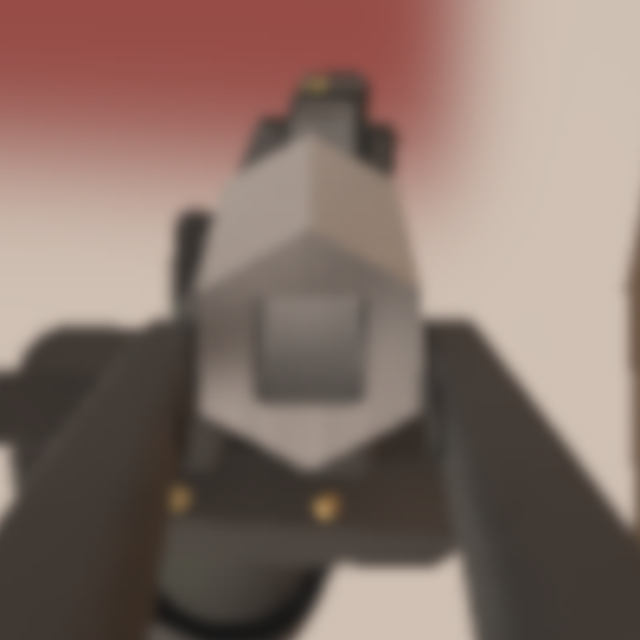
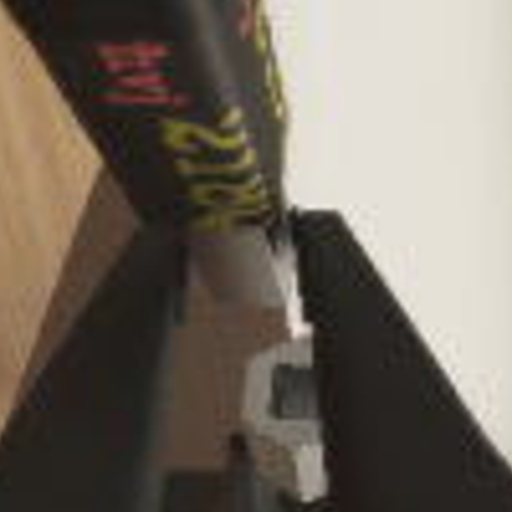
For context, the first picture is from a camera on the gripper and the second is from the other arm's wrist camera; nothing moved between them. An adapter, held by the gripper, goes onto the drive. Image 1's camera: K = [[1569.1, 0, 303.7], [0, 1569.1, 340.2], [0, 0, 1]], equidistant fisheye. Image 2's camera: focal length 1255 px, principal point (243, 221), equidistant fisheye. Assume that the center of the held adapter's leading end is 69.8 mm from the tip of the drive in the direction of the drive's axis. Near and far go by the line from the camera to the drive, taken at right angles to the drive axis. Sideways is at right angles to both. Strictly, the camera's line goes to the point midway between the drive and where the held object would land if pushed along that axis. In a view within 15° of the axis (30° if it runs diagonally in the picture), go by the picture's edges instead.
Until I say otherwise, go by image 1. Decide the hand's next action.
Swing the adapter's tail end 2.3° to the left and 6.0° toward the top of the picture, pivoting on its leading end. Shift the adapter 0.8 mm to the left and 1.2 mm toward the top of the picture. Then guide it straight on.
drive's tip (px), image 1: (322, 151)
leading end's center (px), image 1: (309, 232)
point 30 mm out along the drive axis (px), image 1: (315, 175)
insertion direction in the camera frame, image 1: [0.04, -0.23, 0.97]
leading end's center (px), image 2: (299, 392)
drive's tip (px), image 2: (255, 267)
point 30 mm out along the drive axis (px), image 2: (281, 328)
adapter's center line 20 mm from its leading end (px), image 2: (303, 423)
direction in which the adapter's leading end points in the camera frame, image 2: [-0.08, -0.42, -0.90]
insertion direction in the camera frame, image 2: [-0.13, -0.33, -0.94]
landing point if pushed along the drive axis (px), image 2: (248, 276)
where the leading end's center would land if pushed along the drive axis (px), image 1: (327, 159)
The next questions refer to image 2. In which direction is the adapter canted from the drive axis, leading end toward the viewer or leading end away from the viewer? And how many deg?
4.4° away
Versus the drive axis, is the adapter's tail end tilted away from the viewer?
no
